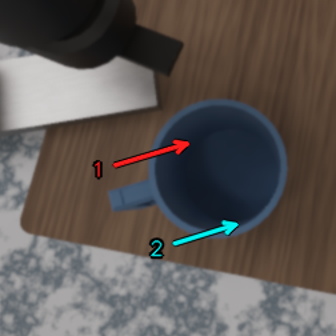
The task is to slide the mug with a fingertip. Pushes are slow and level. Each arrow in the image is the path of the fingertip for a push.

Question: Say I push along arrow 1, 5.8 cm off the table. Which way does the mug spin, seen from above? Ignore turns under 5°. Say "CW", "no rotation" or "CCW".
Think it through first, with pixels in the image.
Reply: The push goes from (115, 165) to (186, 143).
In the image, it goes mostly right.
The center of mass is at (218, 174). Projected to the push's height, it's at (214, 172).
The push's line passes above the center of mass.
Pushing right, above the center of mass, turns it clockwise.
Answer: CW
